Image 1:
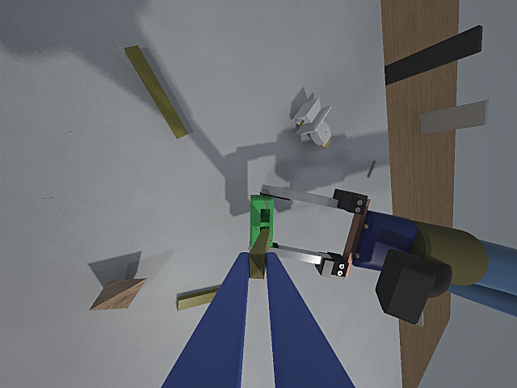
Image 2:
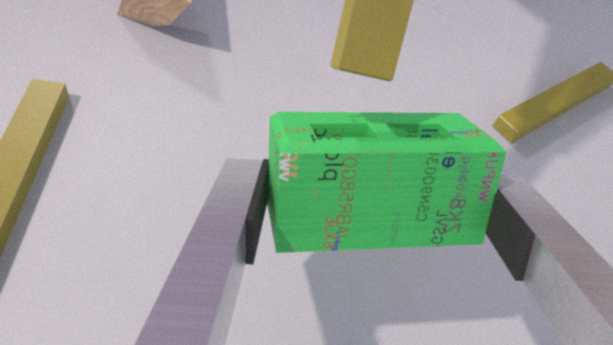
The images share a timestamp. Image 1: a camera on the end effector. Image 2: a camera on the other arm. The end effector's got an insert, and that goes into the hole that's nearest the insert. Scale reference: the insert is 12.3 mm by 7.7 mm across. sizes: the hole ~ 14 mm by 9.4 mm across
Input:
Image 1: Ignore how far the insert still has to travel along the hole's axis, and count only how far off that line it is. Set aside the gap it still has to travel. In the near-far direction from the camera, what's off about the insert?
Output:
It's too near the camera.
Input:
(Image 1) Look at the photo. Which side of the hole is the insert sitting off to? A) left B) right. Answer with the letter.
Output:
B
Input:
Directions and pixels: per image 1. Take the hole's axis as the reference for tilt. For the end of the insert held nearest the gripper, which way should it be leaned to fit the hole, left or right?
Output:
right
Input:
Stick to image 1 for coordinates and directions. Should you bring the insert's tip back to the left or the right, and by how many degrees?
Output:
The left, 6°
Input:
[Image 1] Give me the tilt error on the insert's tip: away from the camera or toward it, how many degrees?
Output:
Away from the camera, 13°
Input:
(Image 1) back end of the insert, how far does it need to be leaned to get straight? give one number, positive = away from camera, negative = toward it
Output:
+13°
